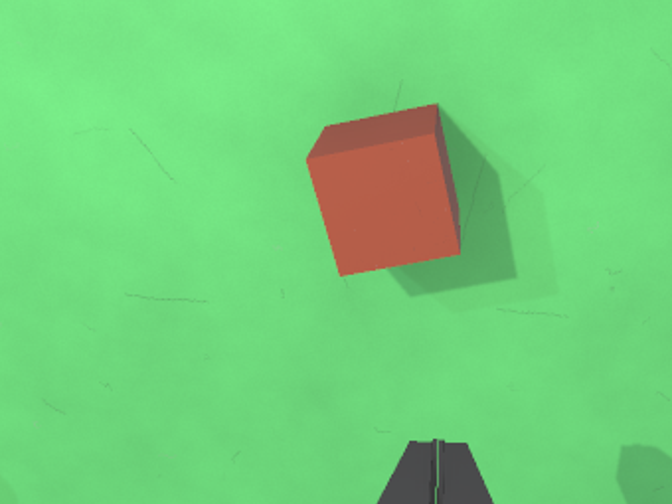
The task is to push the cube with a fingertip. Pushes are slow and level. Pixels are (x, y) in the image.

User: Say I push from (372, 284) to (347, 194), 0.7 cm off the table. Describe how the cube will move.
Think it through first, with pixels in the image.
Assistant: In the image, it goes mostly up.
The center of mass is at (389, 187). Projected to the push's height, it's at (392, 176).
The push's line passes left of the center of mass.
Pushing up, left of the center of mass, turns it clockwise.
Answer: It slides, and turns clockwise by about 30° (seen from above).
